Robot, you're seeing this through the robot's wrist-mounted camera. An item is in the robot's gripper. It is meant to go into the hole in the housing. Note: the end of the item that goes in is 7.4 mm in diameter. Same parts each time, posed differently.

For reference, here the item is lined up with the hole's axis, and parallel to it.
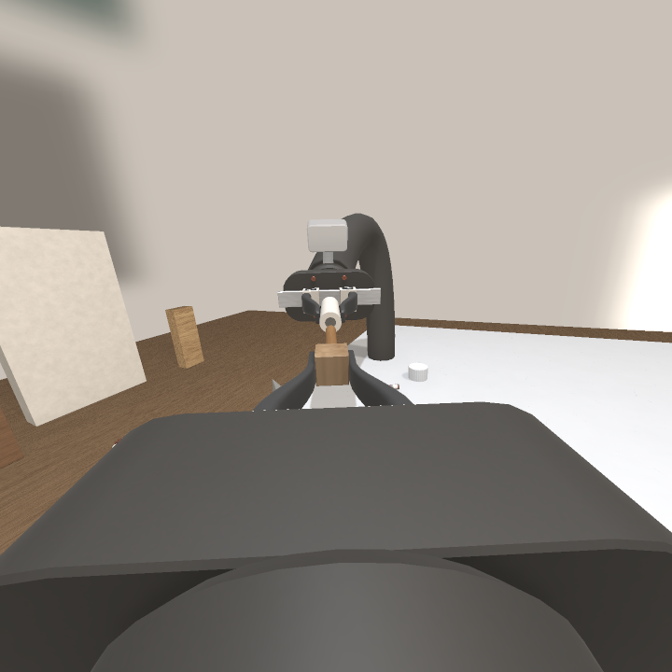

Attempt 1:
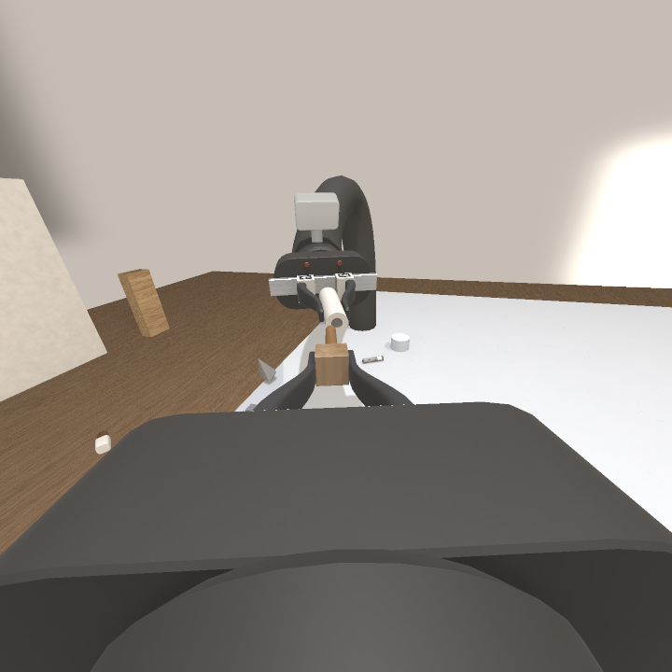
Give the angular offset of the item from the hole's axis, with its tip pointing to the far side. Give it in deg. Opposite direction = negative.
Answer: 10
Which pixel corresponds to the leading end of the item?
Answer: (330, 330)

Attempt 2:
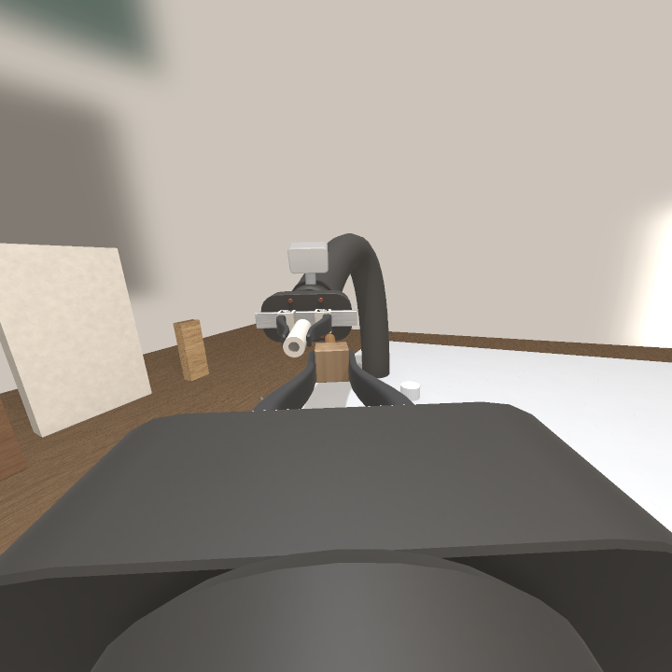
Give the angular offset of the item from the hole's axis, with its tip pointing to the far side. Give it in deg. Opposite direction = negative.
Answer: 5
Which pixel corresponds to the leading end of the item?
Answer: (329, 338)

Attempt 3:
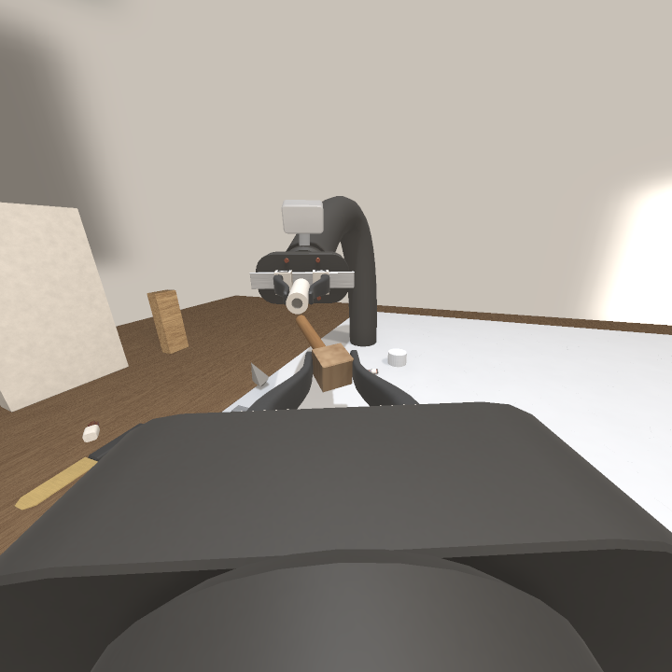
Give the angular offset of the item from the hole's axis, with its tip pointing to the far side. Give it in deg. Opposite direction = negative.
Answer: -4
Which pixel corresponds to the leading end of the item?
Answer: (300, 320)

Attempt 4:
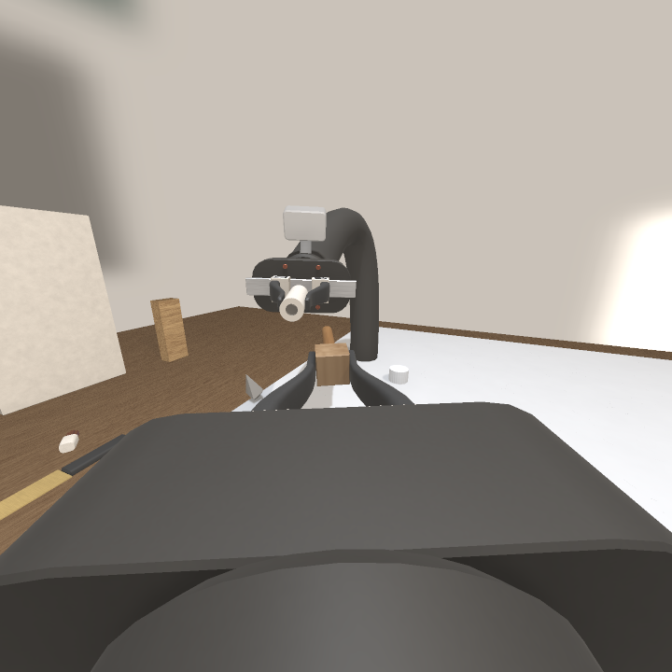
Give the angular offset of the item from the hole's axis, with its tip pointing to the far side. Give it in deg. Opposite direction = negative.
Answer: 1
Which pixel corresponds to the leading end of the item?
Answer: (326, 330)

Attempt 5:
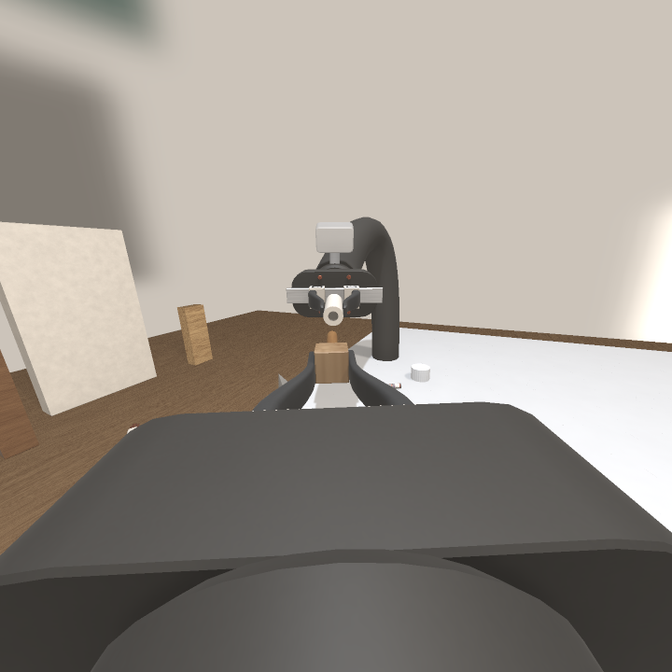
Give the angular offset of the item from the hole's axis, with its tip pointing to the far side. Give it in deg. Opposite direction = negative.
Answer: 5
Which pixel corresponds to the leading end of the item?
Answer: (332, 335)

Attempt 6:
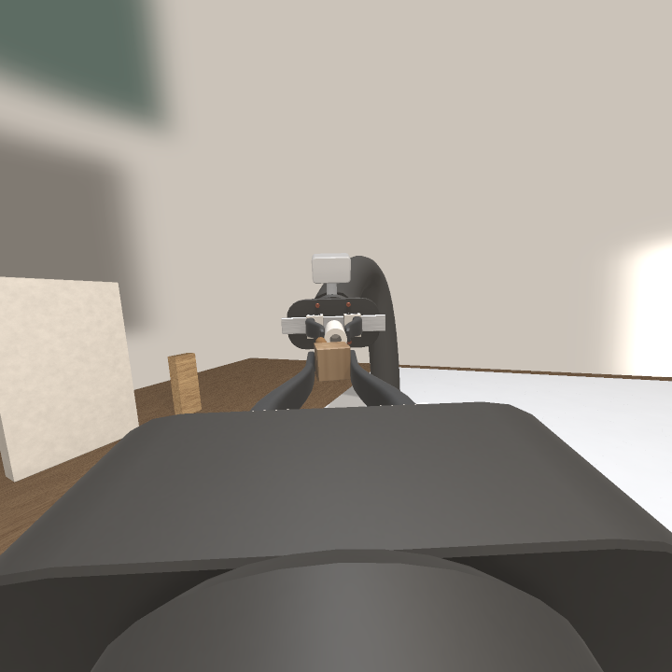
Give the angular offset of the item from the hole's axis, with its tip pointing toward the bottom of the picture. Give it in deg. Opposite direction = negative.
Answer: 0
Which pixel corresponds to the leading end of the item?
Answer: (320, 342)
